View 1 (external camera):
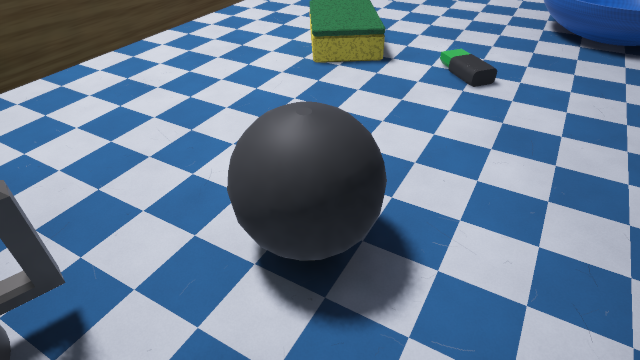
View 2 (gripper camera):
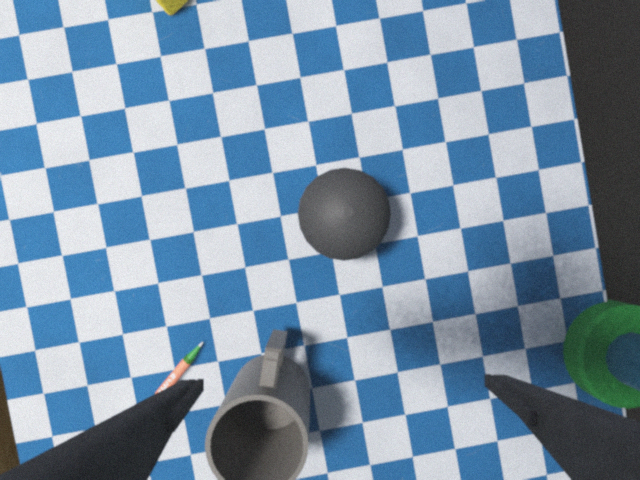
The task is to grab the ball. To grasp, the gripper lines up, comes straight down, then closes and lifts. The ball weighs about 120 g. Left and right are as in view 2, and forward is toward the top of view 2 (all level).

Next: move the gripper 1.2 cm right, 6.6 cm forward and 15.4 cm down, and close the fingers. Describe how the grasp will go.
It's held firmly, and lifts cleanly.

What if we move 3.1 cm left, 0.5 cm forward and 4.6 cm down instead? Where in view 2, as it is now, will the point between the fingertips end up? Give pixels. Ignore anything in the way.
(272, 331)

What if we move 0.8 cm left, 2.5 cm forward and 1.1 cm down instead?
(320, 303)

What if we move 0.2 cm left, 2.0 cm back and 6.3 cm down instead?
(330, 369)

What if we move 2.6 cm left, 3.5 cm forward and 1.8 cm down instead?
(274, 274)
